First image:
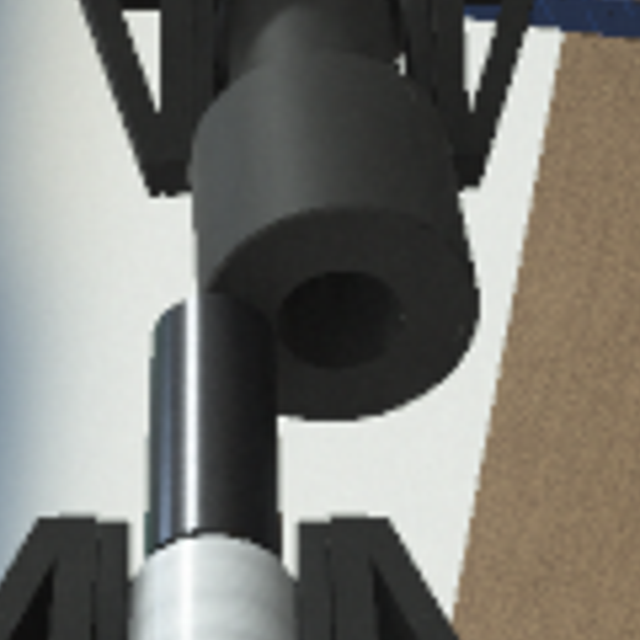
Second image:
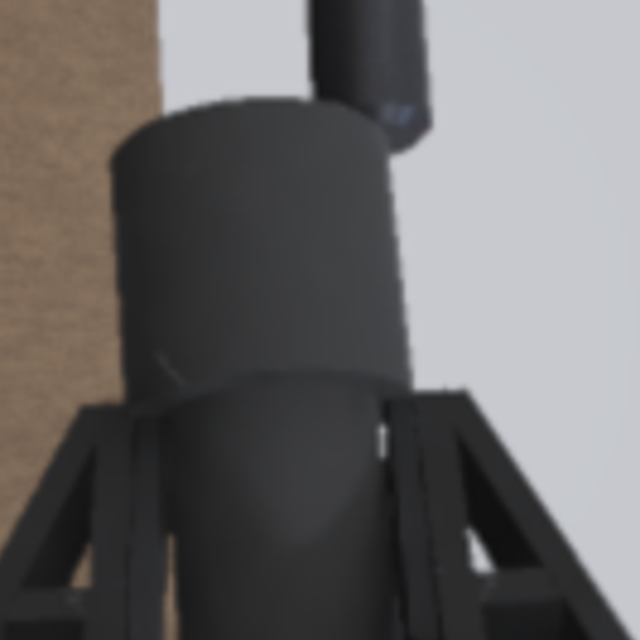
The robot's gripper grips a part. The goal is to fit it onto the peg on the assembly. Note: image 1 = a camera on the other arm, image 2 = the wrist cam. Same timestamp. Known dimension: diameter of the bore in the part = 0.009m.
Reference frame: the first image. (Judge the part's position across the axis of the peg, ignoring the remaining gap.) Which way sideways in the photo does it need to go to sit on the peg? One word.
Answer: left

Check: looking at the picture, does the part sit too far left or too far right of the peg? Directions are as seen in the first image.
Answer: Too far right

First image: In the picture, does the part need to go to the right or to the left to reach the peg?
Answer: It needs to go to the left.

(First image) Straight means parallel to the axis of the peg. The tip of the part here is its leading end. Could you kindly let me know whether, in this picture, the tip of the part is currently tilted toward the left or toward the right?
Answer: The tip is tilted toward the right.

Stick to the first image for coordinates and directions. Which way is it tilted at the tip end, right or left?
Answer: right

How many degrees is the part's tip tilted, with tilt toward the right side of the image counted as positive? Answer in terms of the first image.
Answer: 2°
